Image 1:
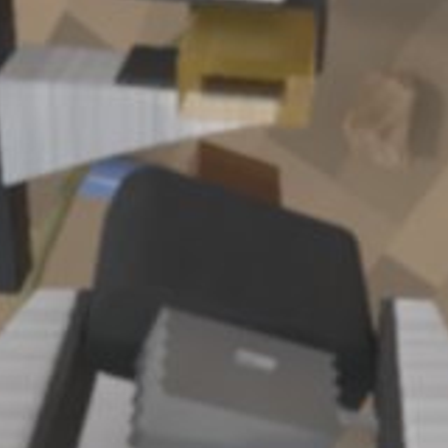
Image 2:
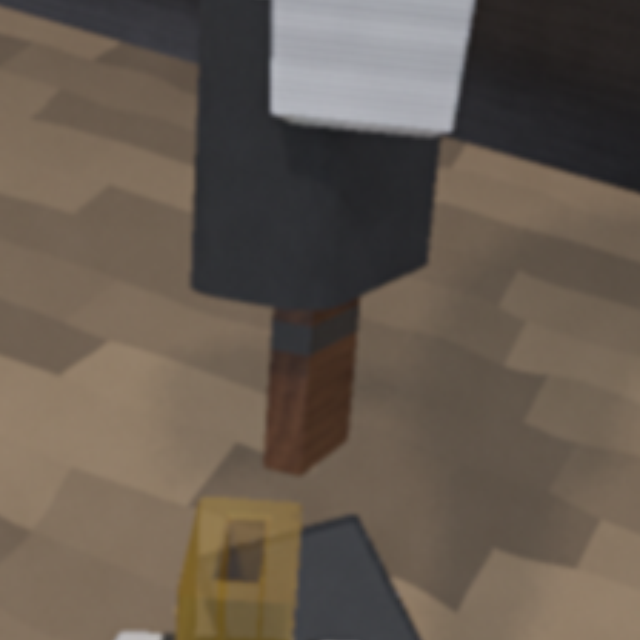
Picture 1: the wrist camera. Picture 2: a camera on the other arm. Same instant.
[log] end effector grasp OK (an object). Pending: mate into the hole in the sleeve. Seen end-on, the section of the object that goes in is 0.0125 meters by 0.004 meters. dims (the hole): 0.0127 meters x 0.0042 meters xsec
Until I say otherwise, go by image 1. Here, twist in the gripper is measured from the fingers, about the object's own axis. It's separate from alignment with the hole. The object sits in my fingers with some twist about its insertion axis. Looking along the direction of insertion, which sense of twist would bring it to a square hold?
Counterclockwise
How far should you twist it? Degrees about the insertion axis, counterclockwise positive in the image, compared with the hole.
+22
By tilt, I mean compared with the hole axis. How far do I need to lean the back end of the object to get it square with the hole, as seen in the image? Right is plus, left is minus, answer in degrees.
-7°
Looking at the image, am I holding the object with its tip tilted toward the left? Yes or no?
Yes
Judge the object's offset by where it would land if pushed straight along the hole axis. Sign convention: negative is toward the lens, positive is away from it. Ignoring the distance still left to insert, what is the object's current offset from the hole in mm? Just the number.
6
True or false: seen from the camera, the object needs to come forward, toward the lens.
True
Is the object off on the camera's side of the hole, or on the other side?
the other side
